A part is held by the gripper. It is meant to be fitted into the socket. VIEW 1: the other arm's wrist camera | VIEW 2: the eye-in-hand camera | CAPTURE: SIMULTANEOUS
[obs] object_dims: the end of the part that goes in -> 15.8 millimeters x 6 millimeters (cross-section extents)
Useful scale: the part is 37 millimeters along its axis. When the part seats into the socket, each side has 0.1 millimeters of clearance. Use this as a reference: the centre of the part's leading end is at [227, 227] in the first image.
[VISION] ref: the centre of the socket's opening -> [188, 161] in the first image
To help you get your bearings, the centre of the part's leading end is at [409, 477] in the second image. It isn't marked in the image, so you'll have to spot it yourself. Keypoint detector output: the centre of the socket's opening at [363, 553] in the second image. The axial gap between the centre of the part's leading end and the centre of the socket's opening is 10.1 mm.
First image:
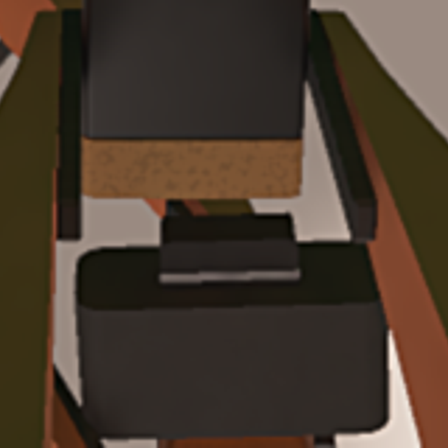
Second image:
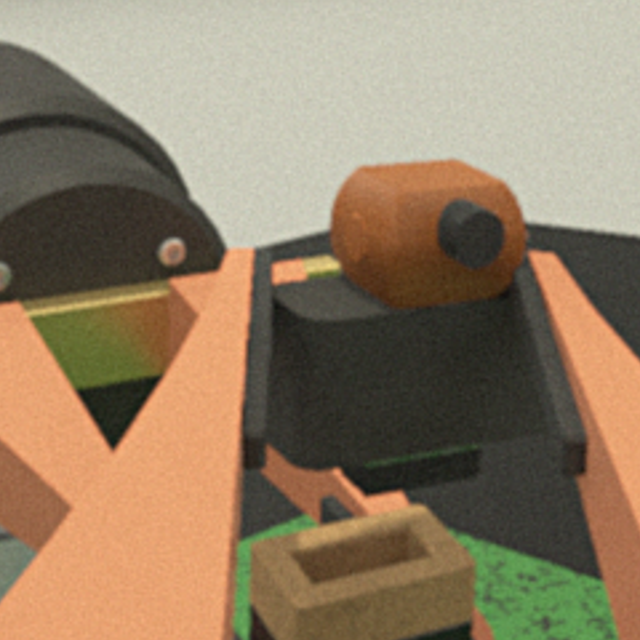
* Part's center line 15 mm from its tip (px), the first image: [231, 338]
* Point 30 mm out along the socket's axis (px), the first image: [183, 378]
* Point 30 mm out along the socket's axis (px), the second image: [373, 322]
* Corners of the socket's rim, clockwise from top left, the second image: [291, 553], [409, 526], [434, 553], [313, 582]
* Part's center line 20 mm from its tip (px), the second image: [420, 316]
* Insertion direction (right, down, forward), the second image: [-0.03, 0.98, 0.21]
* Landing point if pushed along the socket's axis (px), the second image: [405, 553]
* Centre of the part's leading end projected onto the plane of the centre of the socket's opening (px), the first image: [229, 152]
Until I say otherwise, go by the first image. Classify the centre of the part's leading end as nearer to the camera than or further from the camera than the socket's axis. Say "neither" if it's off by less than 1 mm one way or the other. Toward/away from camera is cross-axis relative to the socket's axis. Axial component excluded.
Further
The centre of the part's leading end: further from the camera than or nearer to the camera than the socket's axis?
Further
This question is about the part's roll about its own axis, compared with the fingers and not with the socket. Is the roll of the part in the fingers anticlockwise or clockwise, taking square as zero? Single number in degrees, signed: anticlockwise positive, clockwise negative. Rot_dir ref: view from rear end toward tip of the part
27
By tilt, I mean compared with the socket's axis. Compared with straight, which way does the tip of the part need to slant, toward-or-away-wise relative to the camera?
Toward the camera
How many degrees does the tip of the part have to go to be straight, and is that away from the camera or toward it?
3°, toward the camera
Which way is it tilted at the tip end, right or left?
left
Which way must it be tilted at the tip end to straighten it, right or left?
right
